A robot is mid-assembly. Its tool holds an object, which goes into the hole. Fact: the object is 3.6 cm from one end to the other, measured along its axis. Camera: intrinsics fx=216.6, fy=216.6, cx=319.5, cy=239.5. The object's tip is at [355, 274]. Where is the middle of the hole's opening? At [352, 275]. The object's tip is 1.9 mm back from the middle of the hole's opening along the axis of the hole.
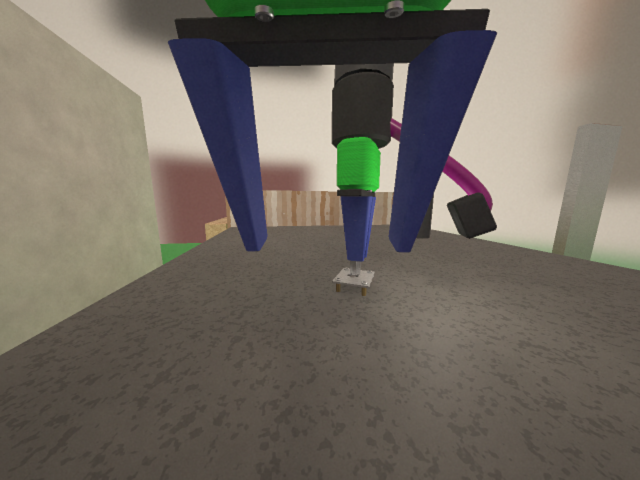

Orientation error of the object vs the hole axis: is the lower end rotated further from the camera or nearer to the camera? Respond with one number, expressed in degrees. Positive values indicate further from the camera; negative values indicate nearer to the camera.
-0.4

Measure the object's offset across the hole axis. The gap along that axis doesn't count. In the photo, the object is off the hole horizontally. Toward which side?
The right side

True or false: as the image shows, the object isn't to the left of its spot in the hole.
True

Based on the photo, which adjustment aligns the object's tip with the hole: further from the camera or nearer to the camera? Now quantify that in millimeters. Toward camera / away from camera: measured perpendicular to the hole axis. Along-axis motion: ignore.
Unclear from this view: somewhere between 9.0 mm nearer and 6.0 mm further. I'd look again from closer, or from another side.

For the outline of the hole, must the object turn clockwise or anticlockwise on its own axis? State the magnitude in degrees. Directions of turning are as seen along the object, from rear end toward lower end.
Hard to tell from this view: somewhere between 33.0 degrees clockwise and 14.0 degrees anticlockwise. A closer look or another angle would help.

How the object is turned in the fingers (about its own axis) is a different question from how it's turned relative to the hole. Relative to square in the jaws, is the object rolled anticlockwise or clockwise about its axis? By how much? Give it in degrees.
Unclear from this view: somewhere between 19.0 degrees clockwise and 28.0 degrees anticlockwise. A closer look or another angle would help.

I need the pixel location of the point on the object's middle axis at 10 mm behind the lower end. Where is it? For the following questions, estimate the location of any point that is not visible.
[355, 265]

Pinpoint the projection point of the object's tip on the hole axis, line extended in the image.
[352, 273]

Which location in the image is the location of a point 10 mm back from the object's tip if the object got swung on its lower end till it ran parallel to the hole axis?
[355, 265]

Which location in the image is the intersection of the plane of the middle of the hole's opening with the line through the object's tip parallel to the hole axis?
[355, 275]
